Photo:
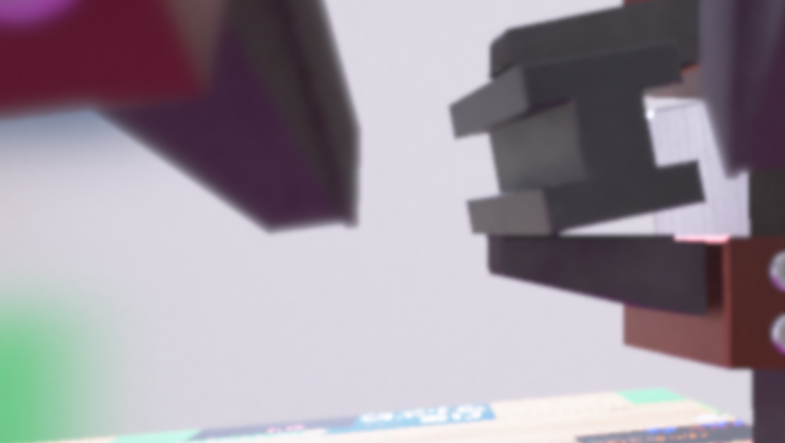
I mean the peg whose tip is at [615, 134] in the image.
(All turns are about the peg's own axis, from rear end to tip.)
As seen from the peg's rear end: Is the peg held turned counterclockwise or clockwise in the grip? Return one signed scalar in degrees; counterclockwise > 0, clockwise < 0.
-11.6
